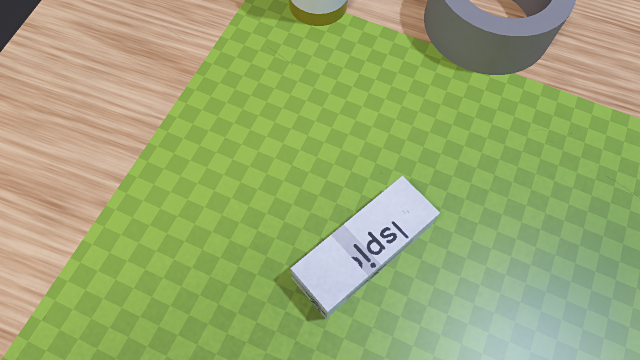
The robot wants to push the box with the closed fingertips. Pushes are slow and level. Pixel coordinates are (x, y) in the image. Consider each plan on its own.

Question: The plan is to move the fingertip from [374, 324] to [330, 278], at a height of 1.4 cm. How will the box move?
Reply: It slides, and turns clockwise by about 20° (seen from above).

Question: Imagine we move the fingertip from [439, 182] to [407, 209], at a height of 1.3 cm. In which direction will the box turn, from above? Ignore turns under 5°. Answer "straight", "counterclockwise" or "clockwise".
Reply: straight

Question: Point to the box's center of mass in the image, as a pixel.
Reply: [365, 245]
